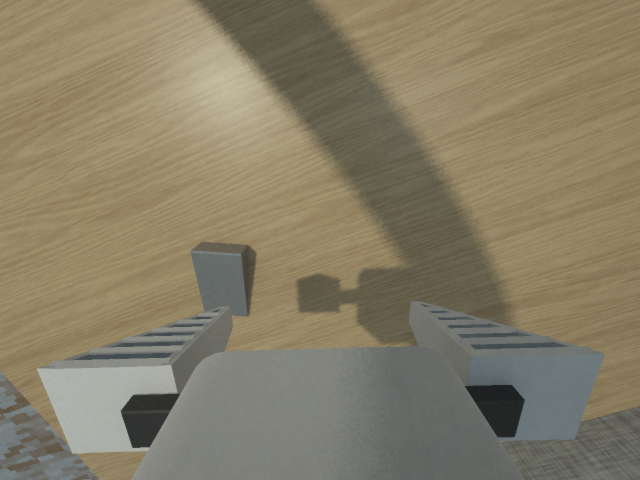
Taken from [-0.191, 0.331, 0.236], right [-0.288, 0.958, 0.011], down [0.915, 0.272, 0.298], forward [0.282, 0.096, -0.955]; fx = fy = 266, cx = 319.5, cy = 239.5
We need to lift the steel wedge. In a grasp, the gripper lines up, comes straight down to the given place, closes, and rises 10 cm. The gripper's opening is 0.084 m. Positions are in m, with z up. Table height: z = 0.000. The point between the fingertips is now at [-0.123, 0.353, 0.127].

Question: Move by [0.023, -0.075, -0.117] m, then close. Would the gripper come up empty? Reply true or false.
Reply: true

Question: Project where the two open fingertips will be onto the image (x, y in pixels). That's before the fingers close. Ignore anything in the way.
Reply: [183, 241] and [278, 239]

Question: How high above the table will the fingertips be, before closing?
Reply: 0.010 m
